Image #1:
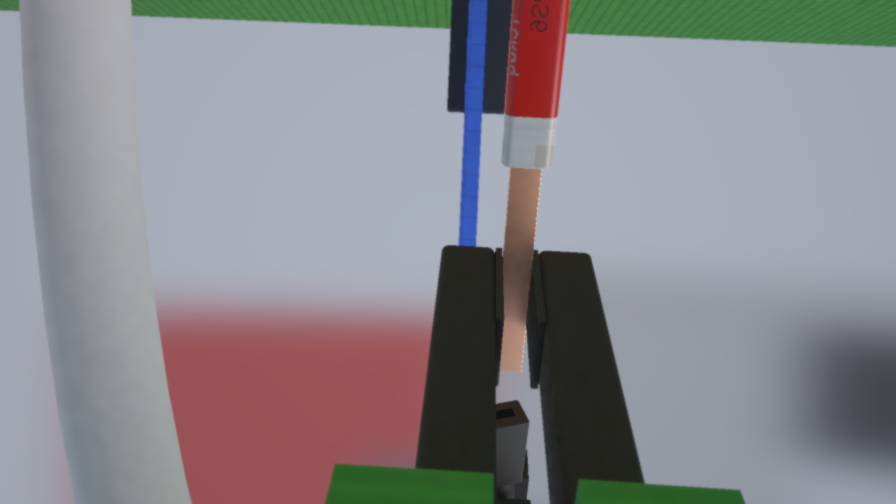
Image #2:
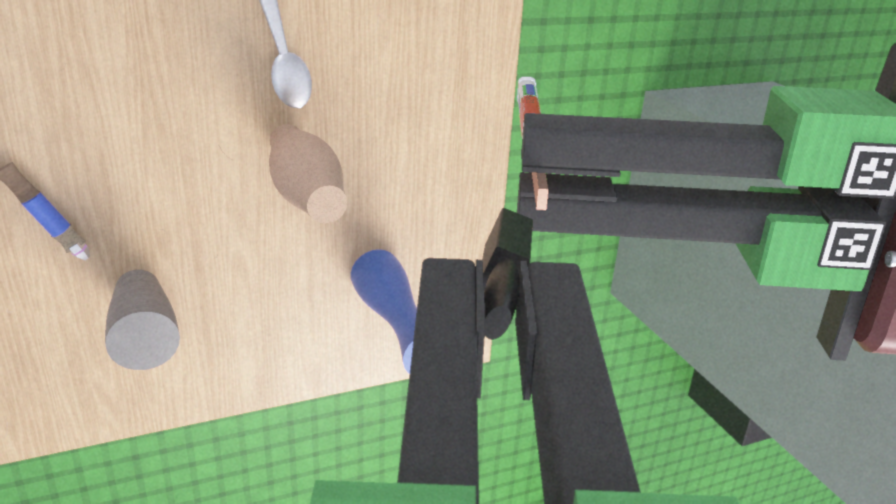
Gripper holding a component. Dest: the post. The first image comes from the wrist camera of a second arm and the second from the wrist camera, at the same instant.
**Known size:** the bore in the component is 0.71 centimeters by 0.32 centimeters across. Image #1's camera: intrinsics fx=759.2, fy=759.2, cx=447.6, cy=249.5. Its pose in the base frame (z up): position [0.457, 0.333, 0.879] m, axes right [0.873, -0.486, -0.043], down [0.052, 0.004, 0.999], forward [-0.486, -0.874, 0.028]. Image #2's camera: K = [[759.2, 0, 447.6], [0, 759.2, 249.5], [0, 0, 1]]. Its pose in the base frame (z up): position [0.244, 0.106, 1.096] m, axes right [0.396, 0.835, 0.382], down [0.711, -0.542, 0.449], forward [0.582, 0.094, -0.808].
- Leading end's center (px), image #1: [501, 414]
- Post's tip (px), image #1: [507, 367]
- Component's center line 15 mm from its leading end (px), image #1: [498, 452]
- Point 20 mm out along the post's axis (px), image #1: [501, 429]
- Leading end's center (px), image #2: [508, 232]
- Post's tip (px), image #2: [542, 199]
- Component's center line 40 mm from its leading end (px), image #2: [499, 307]
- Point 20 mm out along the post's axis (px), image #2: [546, 228]
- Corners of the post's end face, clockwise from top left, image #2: [538, 188], [548, 189], [546, 209], [536, 209]
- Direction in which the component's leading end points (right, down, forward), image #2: [0.13, -0.45, 0.88]
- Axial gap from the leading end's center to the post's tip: 23 mm
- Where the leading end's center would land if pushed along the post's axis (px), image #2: [507, 198]
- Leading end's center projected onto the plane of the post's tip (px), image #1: [508, 343]
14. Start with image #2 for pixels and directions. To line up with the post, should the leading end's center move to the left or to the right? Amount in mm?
Right, 11 mm
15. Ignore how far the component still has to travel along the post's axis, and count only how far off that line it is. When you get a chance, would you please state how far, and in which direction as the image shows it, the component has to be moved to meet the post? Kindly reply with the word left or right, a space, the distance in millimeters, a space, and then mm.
right 11 mm
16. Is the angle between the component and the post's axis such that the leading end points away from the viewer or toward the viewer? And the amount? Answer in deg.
Away, 0.7°
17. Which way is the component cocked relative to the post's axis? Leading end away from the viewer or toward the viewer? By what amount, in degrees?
Away, 0.7°
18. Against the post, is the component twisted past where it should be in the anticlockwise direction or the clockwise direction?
clockwise
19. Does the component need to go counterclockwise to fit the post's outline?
Yes
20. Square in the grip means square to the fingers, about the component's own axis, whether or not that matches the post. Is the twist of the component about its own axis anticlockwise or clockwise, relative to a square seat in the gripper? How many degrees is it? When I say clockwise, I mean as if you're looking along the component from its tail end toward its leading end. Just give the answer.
Clockwise, 19.3°
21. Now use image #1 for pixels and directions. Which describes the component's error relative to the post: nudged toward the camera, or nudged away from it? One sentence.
It's nudged away from the camera.
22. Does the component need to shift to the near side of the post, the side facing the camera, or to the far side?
near
